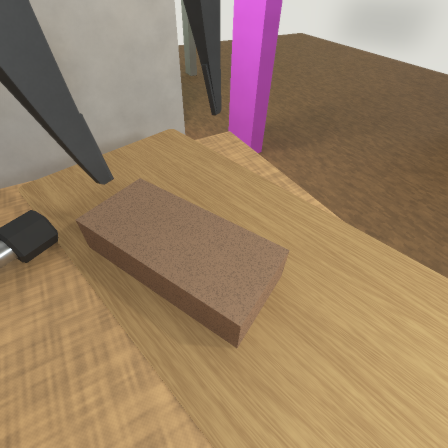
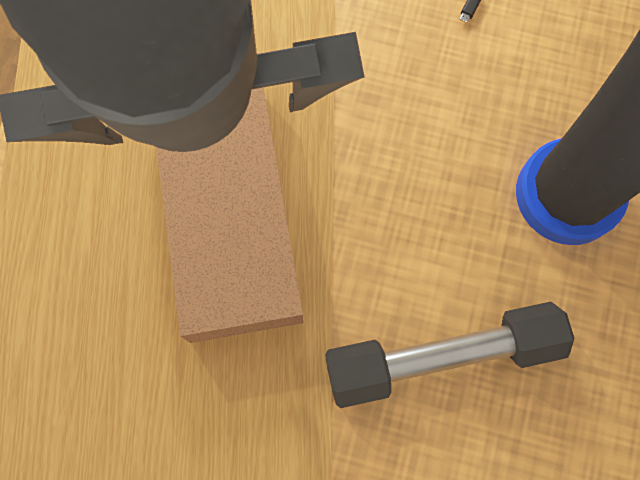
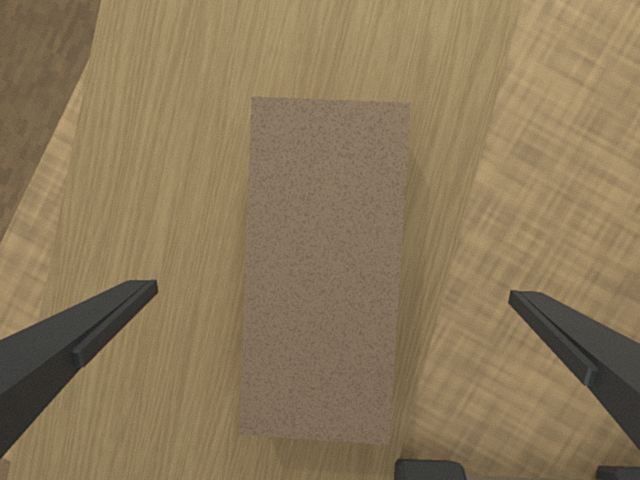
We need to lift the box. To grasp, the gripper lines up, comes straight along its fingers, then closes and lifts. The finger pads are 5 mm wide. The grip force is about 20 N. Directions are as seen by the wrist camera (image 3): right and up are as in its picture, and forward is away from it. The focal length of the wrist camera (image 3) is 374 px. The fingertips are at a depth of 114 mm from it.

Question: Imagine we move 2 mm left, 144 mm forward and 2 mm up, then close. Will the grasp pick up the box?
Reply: Yes.

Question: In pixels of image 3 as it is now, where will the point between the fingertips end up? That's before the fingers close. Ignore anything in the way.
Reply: [321, 258]

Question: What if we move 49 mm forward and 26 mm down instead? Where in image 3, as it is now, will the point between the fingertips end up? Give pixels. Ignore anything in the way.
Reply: [328, 335]

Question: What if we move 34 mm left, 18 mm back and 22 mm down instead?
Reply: [199, 383]

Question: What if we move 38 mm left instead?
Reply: [207, 292]

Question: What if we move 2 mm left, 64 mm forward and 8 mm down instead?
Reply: [322, 289]

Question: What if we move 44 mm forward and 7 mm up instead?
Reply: [327, 261]

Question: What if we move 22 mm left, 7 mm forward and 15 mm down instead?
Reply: [261, 333]

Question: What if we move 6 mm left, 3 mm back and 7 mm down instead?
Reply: [311, 316]
